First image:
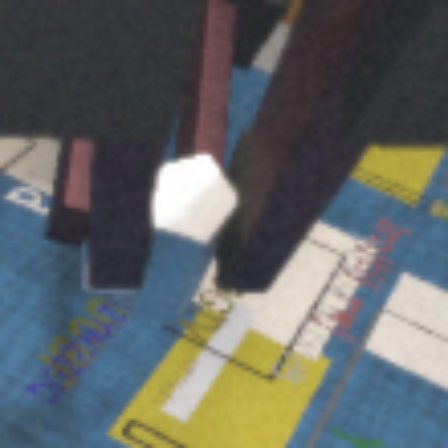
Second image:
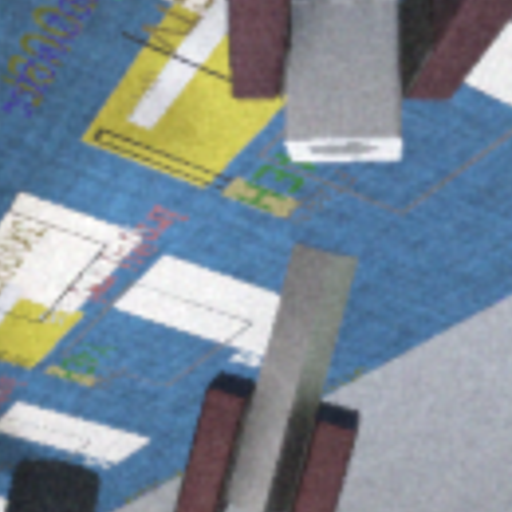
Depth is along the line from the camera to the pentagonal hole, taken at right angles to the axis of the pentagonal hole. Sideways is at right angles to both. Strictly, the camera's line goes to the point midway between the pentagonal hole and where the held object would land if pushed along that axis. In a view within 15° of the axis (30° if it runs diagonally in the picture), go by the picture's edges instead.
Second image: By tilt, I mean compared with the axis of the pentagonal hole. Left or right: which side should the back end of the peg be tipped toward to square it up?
Right

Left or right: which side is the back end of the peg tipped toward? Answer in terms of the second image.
Left

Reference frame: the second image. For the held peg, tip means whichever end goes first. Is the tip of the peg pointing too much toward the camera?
Yes

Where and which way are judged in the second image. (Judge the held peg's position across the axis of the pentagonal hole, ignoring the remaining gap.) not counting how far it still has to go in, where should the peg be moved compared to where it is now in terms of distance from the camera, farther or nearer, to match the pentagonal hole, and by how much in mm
nearer, 24.0 mm

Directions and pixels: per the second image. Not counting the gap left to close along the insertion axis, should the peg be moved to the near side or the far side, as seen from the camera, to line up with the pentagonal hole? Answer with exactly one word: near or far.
near

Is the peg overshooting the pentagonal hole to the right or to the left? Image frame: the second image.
left

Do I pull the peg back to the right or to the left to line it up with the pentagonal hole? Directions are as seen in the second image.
right
